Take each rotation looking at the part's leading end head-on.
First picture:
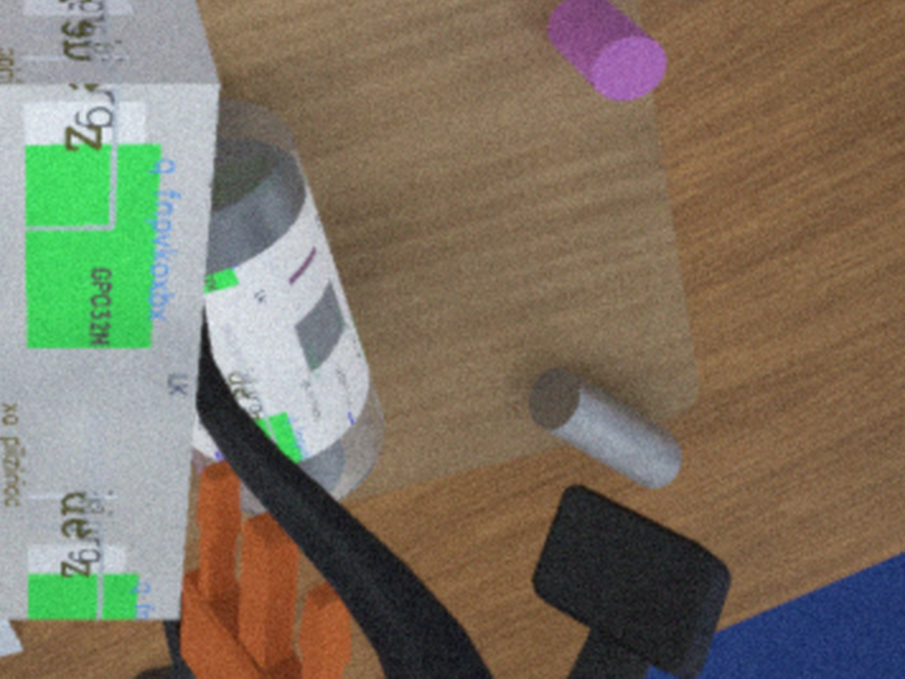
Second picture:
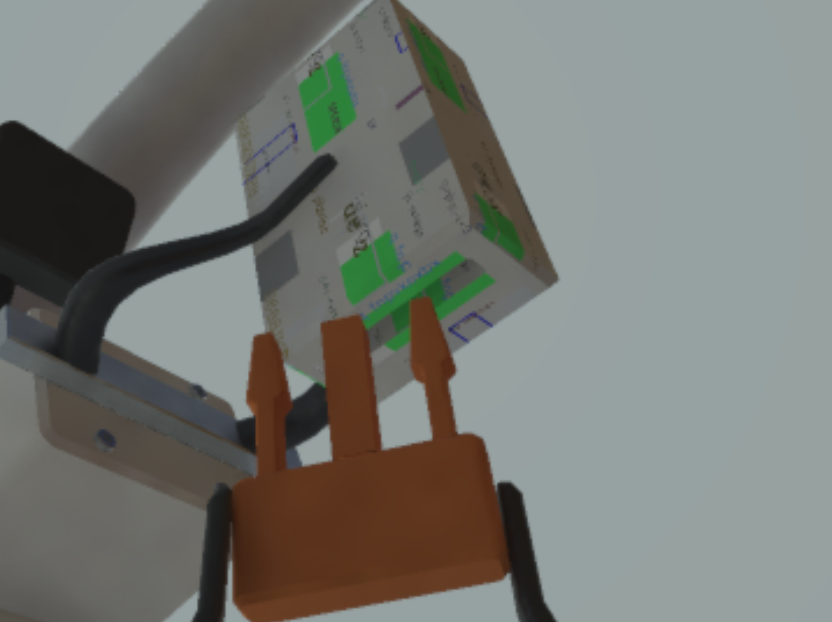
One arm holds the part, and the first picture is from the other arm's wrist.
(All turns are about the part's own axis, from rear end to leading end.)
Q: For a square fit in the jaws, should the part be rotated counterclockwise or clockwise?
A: Counterclockwise

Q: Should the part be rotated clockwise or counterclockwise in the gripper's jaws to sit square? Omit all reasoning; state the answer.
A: Counterclockwise
